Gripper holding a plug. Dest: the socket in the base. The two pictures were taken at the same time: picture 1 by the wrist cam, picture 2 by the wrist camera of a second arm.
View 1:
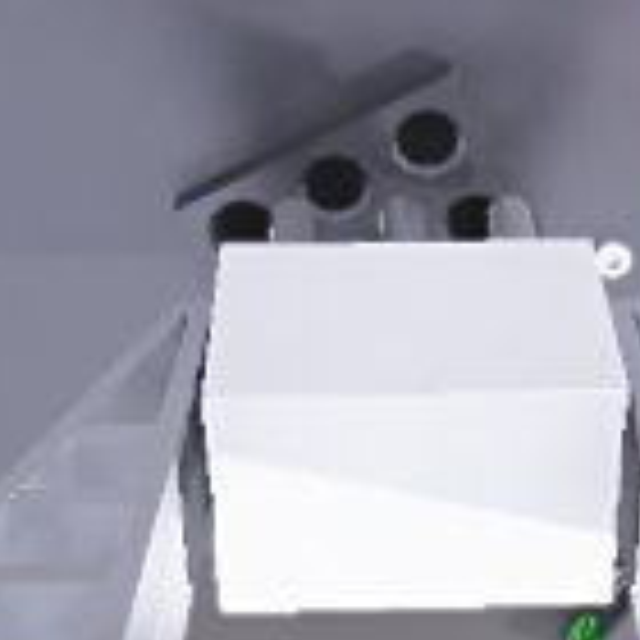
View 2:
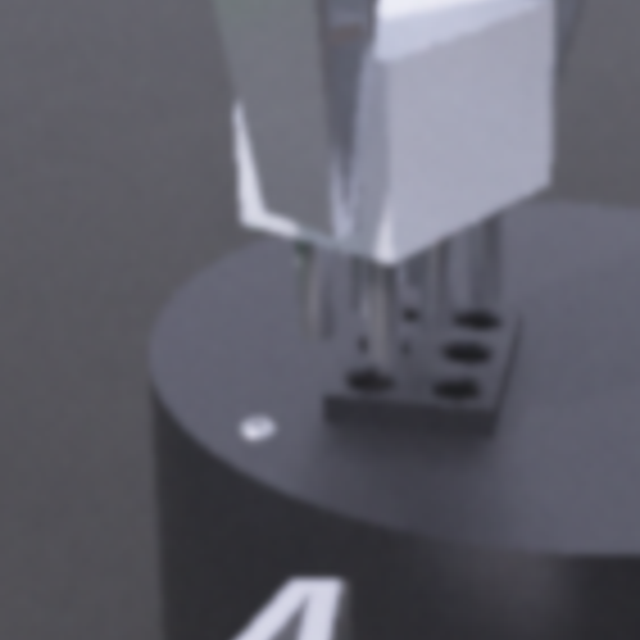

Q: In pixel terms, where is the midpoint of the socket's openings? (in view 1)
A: [359, 228]
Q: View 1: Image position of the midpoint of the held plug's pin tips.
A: [401, 261]
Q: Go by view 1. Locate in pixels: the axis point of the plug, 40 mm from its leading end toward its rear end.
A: [415, 484]
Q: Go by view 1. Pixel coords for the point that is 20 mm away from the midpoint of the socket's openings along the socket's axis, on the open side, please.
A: [358, 317]
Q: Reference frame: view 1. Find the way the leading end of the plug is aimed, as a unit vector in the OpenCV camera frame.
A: [-0.04, -0.55, 0.84]
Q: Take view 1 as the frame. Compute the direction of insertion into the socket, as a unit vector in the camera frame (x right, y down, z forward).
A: [-0.02, -0.52, 0.86]
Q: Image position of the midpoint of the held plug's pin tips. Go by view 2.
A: [402, 317]
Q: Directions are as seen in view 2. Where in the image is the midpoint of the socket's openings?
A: [426, 348]
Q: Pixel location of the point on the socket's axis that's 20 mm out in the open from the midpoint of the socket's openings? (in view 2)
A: [430, 217]
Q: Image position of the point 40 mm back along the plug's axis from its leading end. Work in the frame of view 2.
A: [397, 36]
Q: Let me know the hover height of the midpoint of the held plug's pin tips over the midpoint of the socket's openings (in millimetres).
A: 6.2 mm
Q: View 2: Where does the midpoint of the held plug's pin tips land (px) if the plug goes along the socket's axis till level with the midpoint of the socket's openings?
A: [401, 356]
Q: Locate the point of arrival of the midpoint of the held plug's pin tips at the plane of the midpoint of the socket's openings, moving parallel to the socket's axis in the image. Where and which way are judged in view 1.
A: [401, 235]
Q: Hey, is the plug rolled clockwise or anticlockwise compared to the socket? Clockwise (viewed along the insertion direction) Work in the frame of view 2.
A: clockwise
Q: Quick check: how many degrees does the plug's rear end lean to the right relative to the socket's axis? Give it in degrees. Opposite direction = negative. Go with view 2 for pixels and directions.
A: -2
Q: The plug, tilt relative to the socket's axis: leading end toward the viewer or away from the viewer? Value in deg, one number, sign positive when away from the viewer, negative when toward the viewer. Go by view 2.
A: 0
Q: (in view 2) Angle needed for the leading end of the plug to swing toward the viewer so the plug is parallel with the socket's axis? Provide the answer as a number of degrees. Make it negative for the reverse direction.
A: 0
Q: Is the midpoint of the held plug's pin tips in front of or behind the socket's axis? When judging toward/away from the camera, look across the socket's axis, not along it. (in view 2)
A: in front
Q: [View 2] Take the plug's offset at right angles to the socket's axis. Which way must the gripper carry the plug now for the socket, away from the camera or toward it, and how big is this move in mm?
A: Away from the camera, 3.3 mm.
